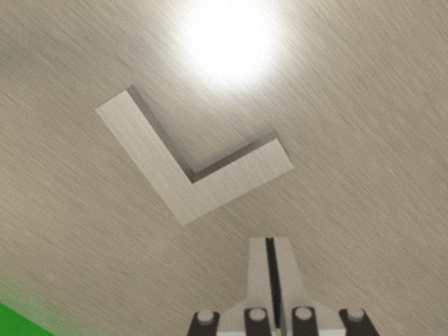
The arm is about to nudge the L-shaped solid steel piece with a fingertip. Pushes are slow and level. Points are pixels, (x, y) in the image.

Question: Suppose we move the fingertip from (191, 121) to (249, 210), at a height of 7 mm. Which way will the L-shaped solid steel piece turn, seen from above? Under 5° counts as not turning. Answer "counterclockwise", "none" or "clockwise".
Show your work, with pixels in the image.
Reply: In the image, it goes mostly down.
The center of mass is at (192, 163).
The push's line passes right of the center of mass.
Pushing down, right of the center of mass, turns it clockwise.
Answer: clockwise
